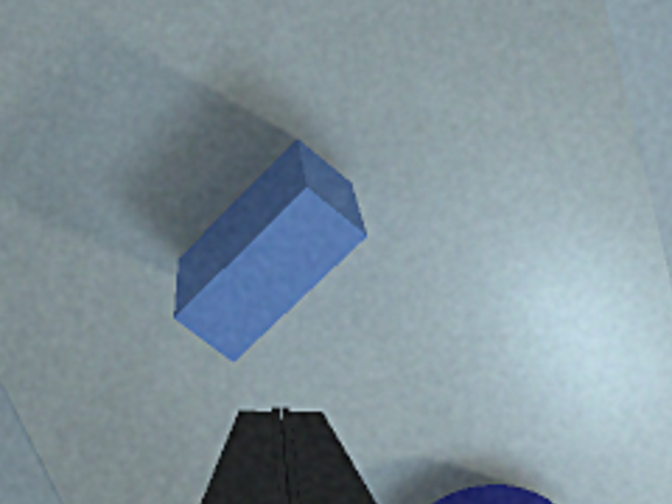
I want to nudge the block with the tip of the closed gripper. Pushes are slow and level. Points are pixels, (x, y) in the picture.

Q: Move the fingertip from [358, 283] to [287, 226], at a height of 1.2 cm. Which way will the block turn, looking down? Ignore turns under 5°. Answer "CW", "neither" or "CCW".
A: CCW
